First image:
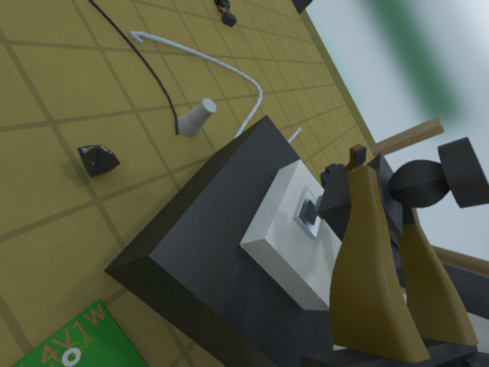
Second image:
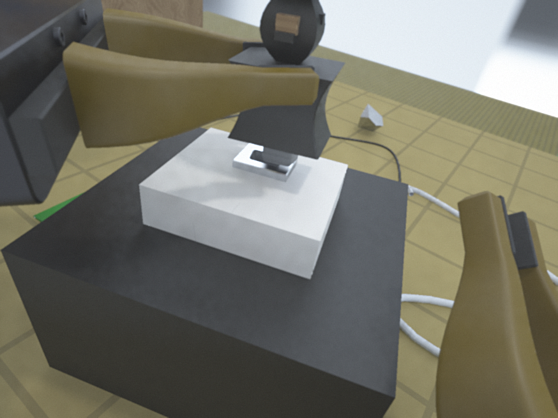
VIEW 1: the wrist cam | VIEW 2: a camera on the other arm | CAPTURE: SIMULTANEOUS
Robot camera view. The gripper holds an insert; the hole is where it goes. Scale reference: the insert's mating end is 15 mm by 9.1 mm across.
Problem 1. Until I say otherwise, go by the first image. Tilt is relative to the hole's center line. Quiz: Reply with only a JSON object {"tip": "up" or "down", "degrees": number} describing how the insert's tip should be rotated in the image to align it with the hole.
{"tip": "down", "degrees": 2}

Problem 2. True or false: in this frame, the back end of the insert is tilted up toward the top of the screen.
False

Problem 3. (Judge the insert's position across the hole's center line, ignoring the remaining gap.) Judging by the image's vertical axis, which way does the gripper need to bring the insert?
Down

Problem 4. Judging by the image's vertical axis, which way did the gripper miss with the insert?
Up

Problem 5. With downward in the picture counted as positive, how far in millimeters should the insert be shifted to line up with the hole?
+1.4 mm

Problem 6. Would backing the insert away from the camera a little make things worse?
Yes

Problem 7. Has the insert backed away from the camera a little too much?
Yes
